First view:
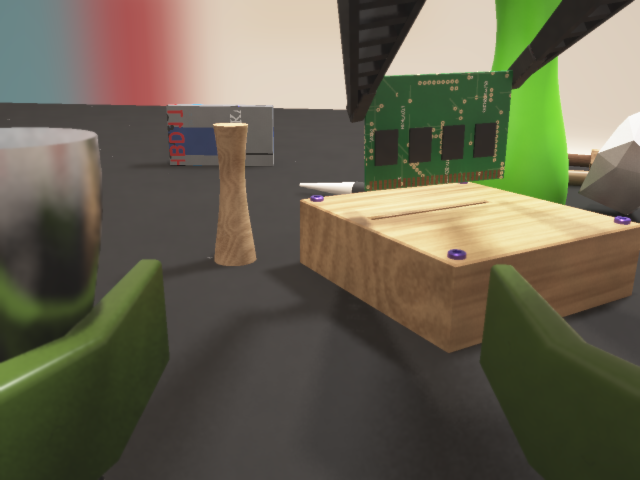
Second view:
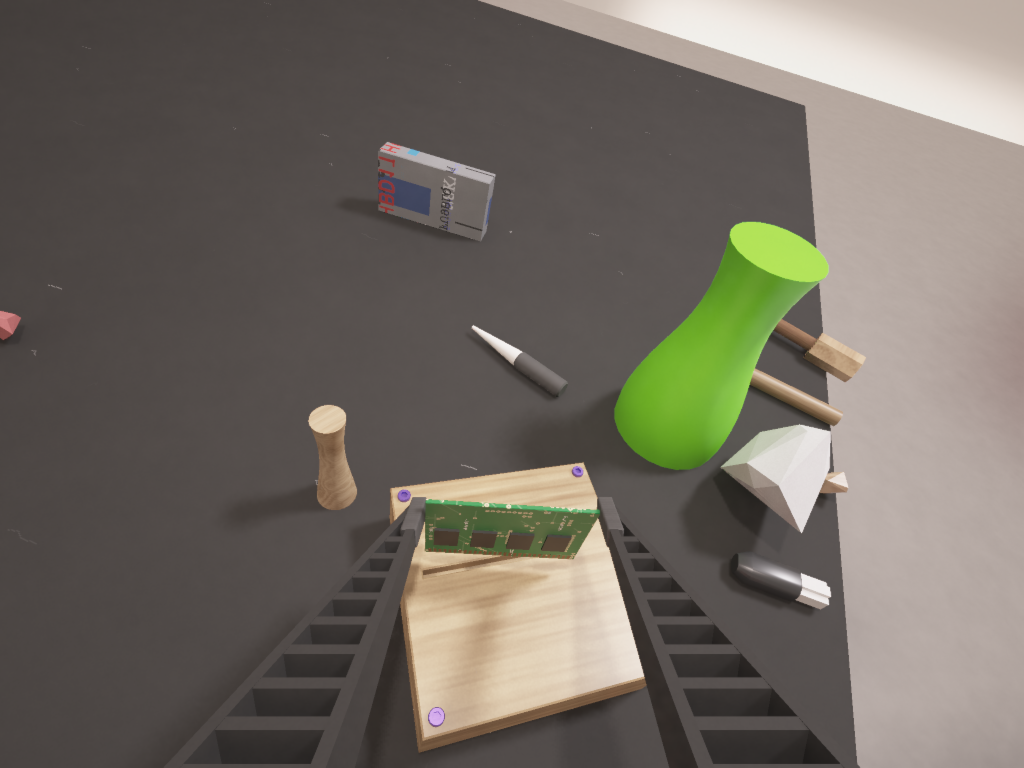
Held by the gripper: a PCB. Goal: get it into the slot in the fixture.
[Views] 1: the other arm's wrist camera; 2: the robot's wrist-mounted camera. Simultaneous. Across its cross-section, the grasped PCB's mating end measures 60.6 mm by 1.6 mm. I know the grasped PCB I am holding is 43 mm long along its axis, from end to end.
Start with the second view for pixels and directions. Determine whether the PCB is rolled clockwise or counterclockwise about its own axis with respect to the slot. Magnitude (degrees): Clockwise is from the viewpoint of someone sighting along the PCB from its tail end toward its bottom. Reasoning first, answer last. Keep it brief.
Across its bottom, its midline runs from (427, 550) to (570, 557)
Matched to the slot, that would run from (427, 568) to (567, 540)
So it's rolled about 15° clockwise
Answer: 15° clockwise
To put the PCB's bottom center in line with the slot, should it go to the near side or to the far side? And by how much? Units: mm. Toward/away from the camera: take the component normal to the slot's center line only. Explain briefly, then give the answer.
The second view: bottom at (500, 553), slot at (496, 560)
The first view: bottom at (436, 184), slot at (432, 209)
Let g be the gap along the axis, d the offset away from the second view's camera, and s the offset to the right in the second view
s ≈ 0.4 mm
In the second view it looks 2.7 mm out along the axis: 0.42 g + 0.91 d = 2.7
In the first view it looks 10.1 mm out along the axis: 0.97 g + 0.23 d + 0.03 s = 10.1
Solving: g = 10.9 mm, d = -2.1 mm
Answer: 2.1 mm to the far side
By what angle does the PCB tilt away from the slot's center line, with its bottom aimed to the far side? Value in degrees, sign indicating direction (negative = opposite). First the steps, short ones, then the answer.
If it were straight, the PCB would be seen about 26° from end-on
It's seen about 22° from end-on
Its tail end leans 26 - 22 = 4° to the near side, so its bottom points to the far side
Answer: 4
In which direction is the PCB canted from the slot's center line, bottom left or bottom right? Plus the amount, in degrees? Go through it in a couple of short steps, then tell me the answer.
Bottom at (500, 553)
30 mm back along its center line: (509, 522)
If it were straight, that would be at (513, 519)
The difference has a component of 2.3 px left
At about 2.76 px/mm, that's 2.3 / 2.76 = 0.8 mm
Its tail end leans asin(0.8 / 30) = 2° that way, so its bottom points right
Answer: 2° right
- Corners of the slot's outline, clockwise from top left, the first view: (368, 217), (484, 200), (490, 202), (373, 219)
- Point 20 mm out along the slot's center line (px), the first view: (436, 160)
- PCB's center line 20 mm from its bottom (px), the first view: (438, 134)
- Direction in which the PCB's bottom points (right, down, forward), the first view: [0.02, 0.94, 0.34]
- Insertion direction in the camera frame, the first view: [-0.01, 0.96, 0.29]
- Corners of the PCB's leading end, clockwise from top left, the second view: (427, 548), (570, 555), (570, 559), (427, 552)
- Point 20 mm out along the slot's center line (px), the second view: (504, 539)
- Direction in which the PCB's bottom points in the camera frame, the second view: [-0.13, 0.63, 0.77]
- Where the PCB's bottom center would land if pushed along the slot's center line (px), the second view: (495, 564)
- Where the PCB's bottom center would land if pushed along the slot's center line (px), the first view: (434, 210)
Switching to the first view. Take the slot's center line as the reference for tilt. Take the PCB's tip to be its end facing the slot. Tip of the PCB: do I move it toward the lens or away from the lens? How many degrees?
Toward the lens, 3°
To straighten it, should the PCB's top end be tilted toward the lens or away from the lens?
Away from the lens, 3 degrees.
